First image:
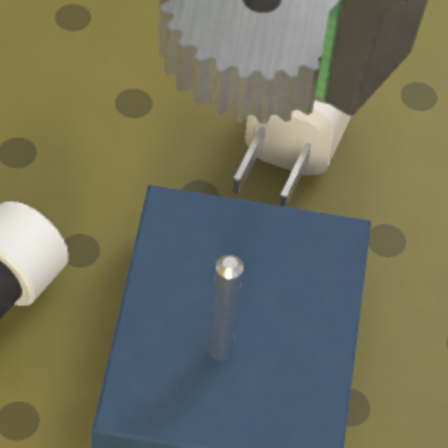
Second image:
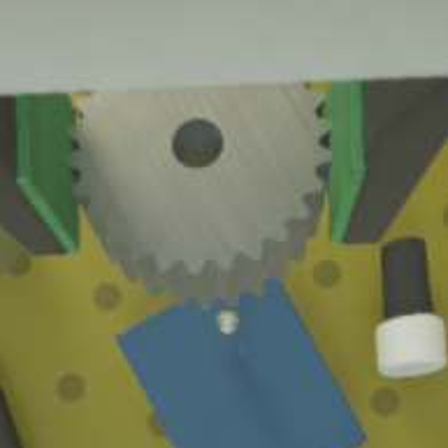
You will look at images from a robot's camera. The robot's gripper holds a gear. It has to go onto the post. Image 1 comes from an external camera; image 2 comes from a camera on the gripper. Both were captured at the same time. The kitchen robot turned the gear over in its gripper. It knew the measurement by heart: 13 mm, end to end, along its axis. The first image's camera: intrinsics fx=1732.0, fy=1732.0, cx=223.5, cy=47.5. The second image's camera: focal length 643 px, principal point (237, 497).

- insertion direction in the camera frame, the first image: [-0.06, 0.65, 0.76]
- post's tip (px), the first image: (230, 262)

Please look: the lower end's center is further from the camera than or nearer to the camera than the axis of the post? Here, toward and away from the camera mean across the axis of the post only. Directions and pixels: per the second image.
nearer
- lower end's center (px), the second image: (207, 195)
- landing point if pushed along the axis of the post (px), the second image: (230, 328)

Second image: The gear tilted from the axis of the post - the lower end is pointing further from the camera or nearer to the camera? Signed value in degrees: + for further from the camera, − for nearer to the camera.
-2
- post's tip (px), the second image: (227, 320)
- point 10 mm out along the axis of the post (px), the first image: (233, 236)
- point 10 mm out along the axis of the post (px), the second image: (224, 307)
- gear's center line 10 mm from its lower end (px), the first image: (260, 9)
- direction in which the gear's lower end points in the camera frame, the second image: [0.06, 0.07, 1.00]
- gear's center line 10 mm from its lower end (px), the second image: (200, 158)
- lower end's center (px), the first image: (256, 43)
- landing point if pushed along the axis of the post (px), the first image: (232, 253)
